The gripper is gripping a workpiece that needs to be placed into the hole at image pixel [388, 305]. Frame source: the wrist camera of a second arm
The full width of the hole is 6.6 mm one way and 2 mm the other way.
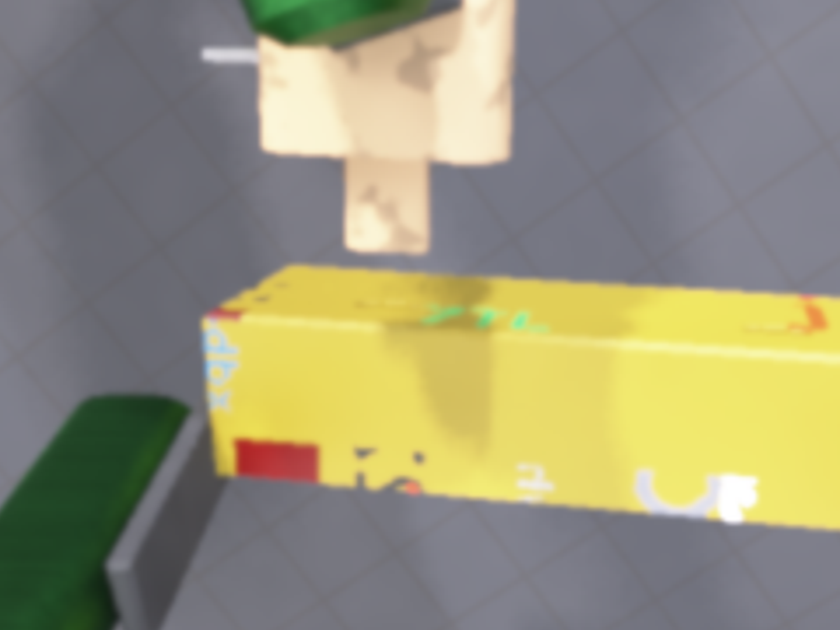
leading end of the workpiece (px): x=387, y=249
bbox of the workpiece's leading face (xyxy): [344, 244, 430, 254]
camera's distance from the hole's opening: 10.3 cm
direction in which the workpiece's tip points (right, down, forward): [-0.04, 0.95, 0.31]
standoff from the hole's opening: 11 mm
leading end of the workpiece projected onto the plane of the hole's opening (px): x=390, y=396
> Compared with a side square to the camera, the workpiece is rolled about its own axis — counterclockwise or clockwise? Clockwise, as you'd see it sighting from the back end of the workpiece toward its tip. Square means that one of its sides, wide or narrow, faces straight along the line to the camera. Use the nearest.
clockwise
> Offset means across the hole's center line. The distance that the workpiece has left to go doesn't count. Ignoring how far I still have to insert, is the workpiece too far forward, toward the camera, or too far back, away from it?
It's too far forward.
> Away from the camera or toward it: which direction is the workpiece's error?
Toward the camera.
